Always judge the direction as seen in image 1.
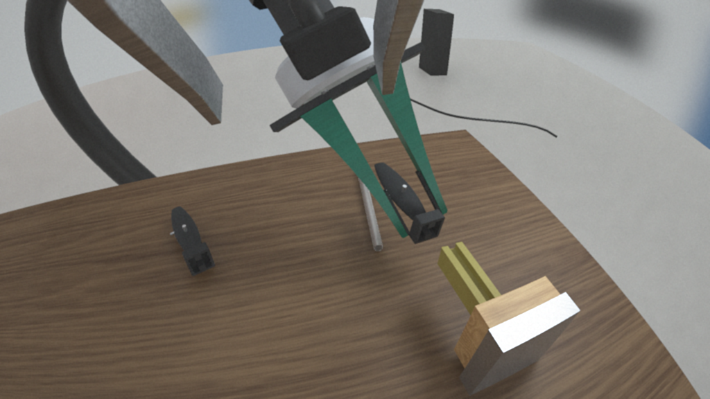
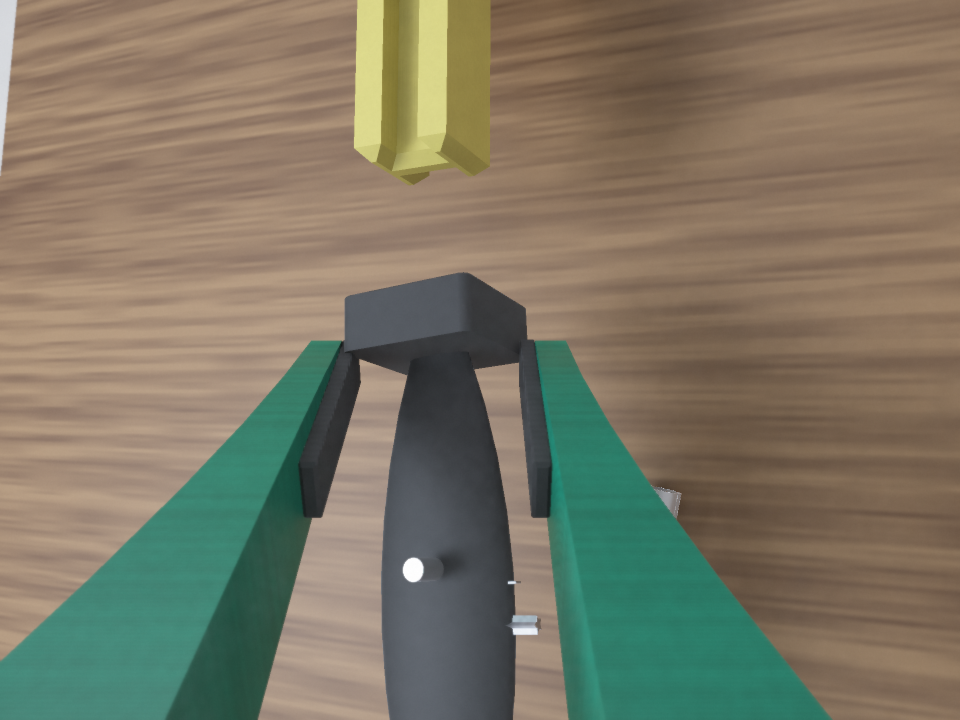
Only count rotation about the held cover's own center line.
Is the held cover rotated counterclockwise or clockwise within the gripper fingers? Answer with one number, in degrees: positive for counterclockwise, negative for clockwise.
-27
